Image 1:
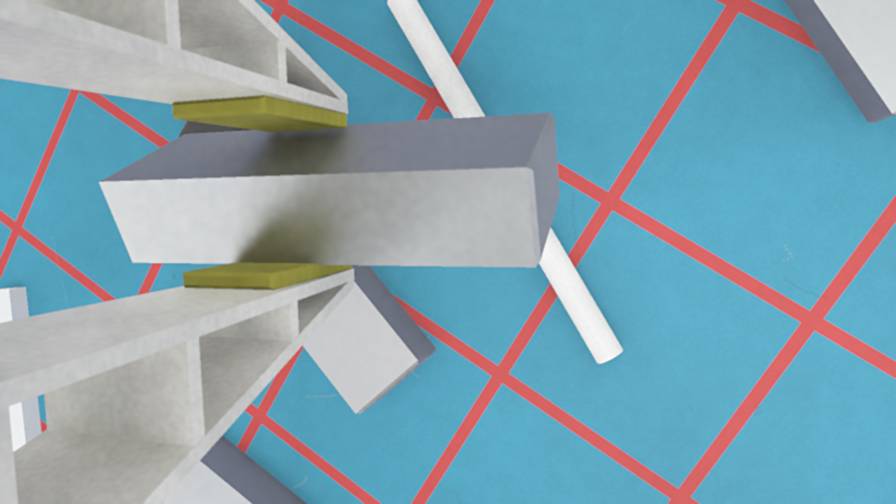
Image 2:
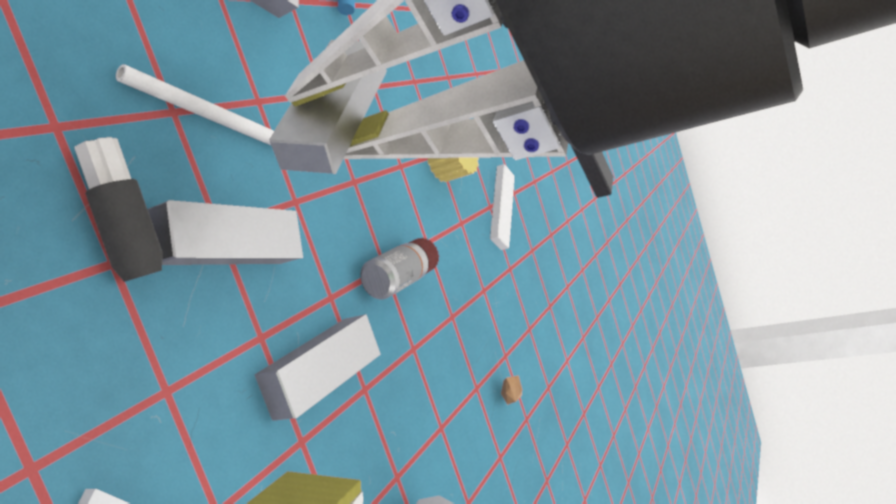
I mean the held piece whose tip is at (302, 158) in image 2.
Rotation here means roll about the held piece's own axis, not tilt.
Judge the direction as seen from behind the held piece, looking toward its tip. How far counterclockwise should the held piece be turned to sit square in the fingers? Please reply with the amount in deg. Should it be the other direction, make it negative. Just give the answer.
-23
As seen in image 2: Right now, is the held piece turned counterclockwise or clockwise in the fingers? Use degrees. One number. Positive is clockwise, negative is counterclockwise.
23
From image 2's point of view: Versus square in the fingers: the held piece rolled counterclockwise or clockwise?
clockwise
